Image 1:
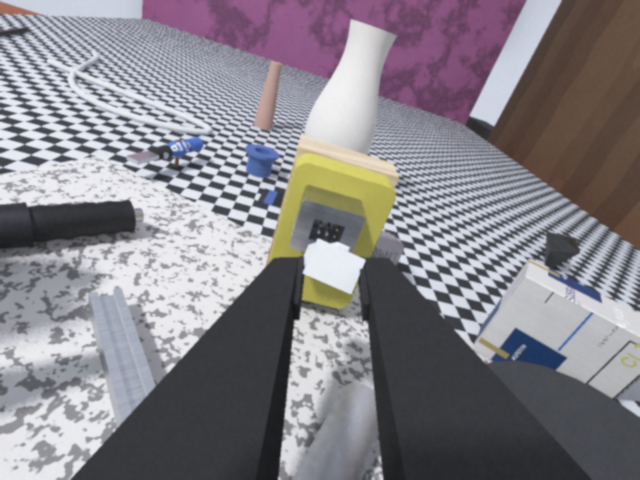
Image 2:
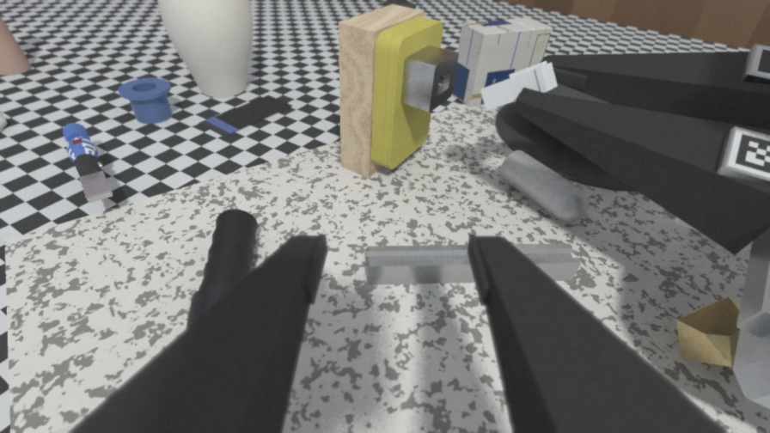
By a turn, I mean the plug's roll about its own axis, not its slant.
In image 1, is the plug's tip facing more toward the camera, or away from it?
Away

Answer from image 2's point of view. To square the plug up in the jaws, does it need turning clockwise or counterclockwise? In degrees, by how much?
Counterclockwise, 23°

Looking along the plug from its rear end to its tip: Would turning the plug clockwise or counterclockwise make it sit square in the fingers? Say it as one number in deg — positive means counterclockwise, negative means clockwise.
+23

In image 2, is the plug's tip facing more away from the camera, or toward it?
Away
